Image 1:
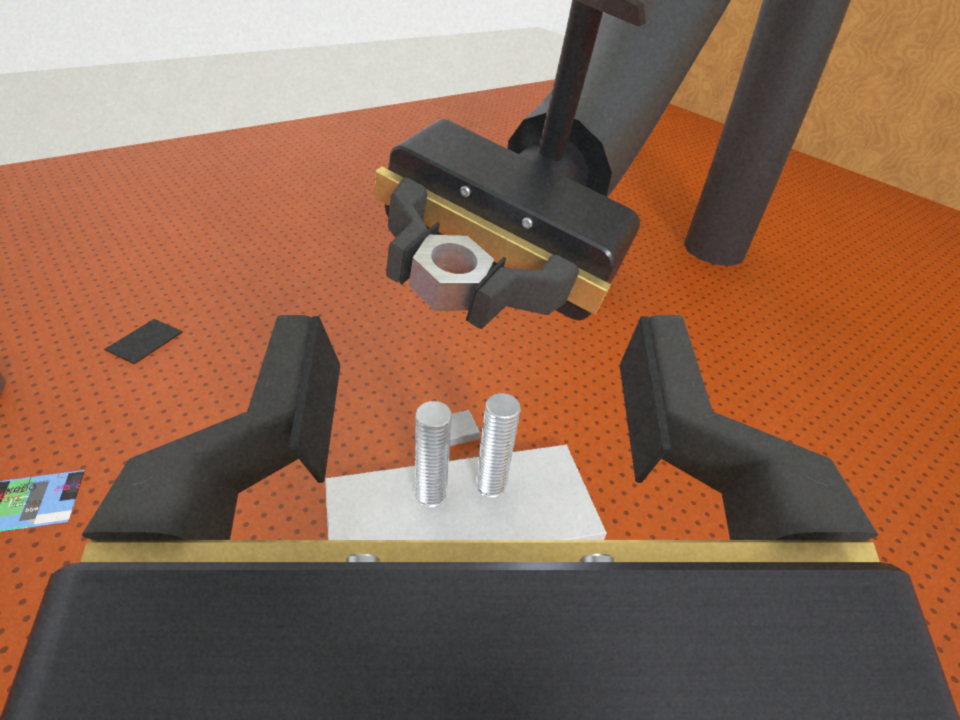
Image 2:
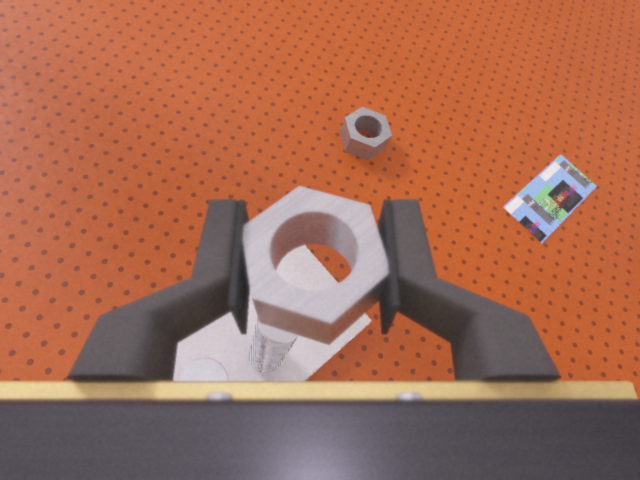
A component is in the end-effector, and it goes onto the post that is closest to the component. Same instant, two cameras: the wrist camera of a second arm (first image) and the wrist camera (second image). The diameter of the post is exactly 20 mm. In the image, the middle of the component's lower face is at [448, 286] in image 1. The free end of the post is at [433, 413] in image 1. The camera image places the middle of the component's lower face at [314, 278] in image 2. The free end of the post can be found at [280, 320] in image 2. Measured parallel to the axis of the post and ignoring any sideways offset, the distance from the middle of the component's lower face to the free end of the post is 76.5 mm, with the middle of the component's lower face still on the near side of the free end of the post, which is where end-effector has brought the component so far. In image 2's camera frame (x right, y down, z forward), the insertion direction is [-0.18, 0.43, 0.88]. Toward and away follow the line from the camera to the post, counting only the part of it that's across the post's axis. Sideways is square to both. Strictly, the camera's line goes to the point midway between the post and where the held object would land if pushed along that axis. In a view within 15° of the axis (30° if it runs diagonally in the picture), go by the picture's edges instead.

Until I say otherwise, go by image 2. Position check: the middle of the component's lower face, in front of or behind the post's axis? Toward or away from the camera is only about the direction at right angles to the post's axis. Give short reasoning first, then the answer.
Image 2: leading end at [314, 278], post at [280, 320]
Image 1: leading end at [448, 286], post at [433, 413]
Let g be the gap along the axis, d the offset away from image 2's camera, and s the offset to the right in image 2
s ≈ 4.1 mm
In image 2 it looks 13.5 mm out along the axis: 0.29 g + 0.96 d - 0.03 s = 13.5
In image 1 it looks 58.7 mm out along the axis: 0.69 g - 0.44 d + 0.57 s = 58.7
Solving: g = 76.1 mm, d = -8.8 mm
Final answer: in front
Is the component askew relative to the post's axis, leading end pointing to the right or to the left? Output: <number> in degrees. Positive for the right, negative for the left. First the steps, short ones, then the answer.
Leading end at [314, 278]
10 mm back along its center line: [314, 262]
If it were straight, that would be at [321, 264]
The difference has a component of 7.6 px to the left
At about 4.04 px/mm, that's 7.6 / 4.04 = 1.9 mm
Its back end leans asin(1.9 / 10) = 11° that way, so its leading end points to the right
Final answer: 11
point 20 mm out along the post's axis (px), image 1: [435, 386]
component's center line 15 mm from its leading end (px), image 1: [453, 261]
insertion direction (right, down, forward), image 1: [-0.08, 0.75, 0.65]
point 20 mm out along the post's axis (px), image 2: [286, 306]
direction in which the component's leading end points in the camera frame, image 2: [0.00, 0.49, 0.87]
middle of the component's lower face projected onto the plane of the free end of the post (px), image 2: [281, 342]
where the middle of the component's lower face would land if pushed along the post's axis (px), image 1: [442, 402]
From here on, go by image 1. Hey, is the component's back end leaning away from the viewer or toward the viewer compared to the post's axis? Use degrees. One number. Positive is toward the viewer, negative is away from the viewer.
8
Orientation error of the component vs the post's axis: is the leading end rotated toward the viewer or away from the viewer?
away
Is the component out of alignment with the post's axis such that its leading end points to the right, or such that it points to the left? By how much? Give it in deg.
left, 7 degrees
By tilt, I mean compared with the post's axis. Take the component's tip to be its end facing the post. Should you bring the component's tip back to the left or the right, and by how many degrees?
The right, 7°
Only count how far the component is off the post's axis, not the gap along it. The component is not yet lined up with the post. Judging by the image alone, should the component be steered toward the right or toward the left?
Toward the left
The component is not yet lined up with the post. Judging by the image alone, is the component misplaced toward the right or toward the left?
Toward the right
